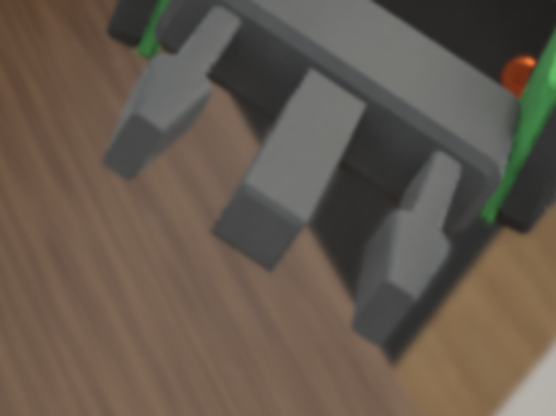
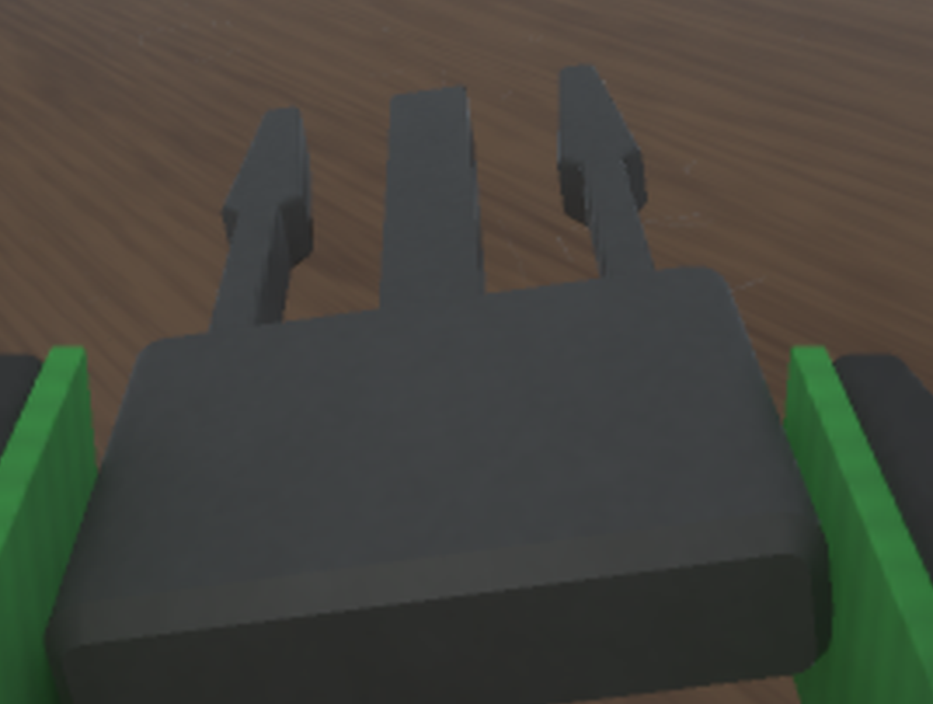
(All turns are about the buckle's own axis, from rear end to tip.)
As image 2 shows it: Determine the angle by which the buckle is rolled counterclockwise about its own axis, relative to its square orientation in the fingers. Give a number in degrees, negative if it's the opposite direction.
9
